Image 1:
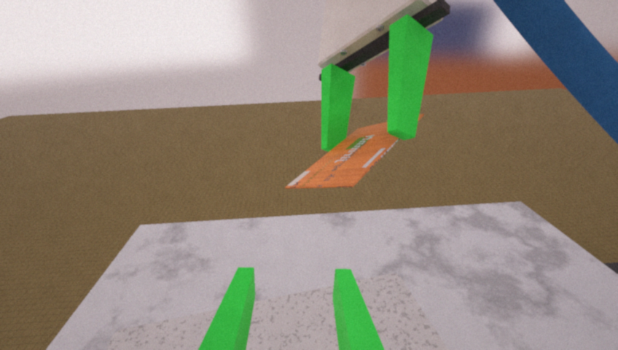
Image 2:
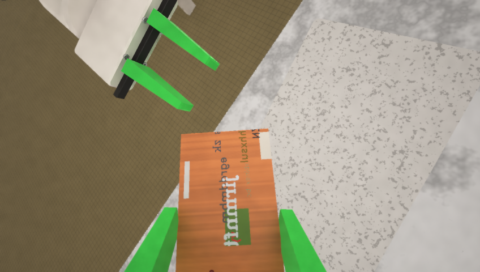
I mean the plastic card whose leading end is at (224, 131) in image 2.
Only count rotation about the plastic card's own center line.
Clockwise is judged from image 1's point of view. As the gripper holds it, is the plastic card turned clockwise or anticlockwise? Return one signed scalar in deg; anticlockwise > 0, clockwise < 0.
-5
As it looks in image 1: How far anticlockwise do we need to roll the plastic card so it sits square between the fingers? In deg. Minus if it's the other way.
5
